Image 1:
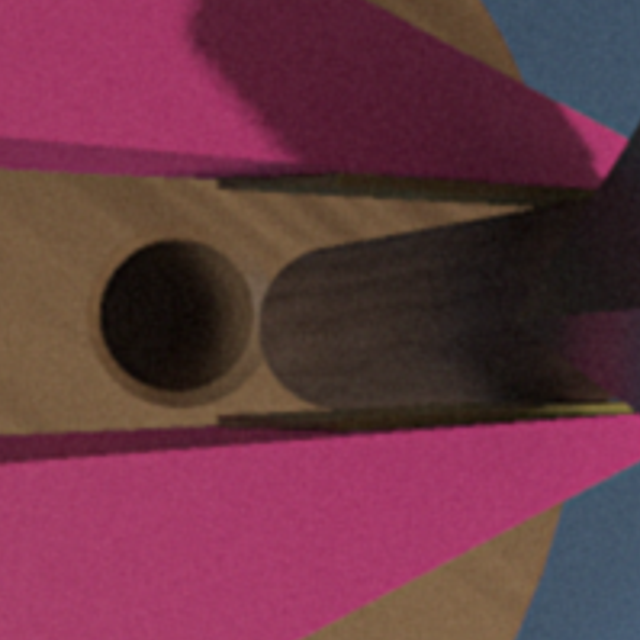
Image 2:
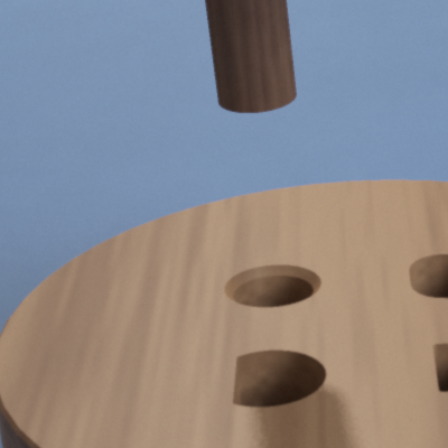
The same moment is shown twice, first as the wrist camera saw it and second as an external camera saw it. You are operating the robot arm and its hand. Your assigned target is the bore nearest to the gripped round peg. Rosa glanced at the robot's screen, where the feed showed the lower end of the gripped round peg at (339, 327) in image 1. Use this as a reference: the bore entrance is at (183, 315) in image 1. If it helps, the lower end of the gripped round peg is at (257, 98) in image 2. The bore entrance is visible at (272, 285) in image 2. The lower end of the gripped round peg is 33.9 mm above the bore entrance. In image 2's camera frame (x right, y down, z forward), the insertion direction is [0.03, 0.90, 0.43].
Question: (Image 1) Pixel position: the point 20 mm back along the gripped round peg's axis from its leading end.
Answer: (439, 316)

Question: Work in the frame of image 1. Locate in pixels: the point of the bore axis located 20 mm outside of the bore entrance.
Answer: (261, 315)

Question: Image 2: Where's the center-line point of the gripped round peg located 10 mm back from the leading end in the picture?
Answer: (250, 41)

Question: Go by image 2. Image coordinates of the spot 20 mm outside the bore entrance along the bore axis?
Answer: (264, 179)

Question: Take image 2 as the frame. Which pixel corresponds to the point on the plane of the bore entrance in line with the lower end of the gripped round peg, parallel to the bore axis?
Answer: (272, 281)

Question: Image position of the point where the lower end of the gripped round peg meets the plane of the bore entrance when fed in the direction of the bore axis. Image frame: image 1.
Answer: (197, 325)

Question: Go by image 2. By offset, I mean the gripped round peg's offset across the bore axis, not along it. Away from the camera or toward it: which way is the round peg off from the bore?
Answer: away

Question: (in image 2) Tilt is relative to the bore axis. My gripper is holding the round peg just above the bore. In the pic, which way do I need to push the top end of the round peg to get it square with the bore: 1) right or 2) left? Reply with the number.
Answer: 1

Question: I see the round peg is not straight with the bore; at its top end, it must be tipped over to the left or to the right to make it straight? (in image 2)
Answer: It must be tipped to the right.

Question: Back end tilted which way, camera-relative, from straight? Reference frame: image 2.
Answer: Toward the camera.

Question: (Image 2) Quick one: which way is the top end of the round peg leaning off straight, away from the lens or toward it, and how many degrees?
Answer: Toward the lens, 2°
